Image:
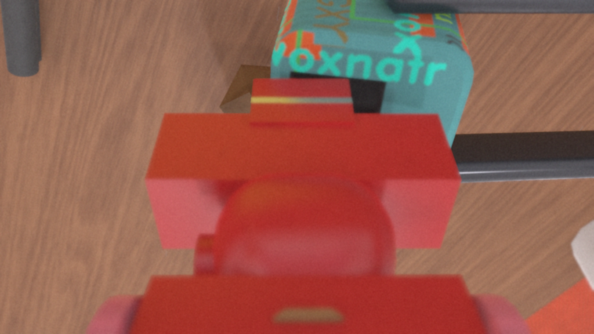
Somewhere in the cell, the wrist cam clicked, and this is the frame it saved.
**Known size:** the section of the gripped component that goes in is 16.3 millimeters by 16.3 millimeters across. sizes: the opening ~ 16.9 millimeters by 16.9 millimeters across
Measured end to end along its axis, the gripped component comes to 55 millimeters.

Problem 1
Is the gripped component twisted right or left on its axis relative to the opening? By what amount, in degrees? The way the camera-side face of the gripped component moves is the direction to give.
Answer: Left, 3°

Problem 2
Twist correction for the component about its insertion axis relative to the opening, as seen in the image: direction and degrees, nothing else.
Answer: clockwise 3°

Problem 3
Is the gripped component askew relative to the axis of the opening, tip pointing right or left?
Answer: Left

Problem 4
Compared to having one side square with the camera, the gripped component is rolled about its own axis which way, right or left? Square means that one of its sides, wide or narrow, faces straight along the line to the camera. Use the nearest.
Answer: Right
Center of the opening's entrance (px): (333, 115)
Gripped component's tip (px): (300, 114)
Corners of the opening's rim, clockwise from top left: (289, 70), (386, 81), (372, 154), (285, 145)
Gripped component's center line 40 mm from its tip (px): (304, 305)
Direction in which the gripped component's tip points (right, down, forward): [-0.01, -0.67, 0.74]
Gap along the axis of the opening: 1.1 mm
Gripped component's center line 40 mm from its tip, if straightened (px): (266, 302)
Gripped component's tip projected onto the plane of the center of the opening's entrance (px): (300, 111)
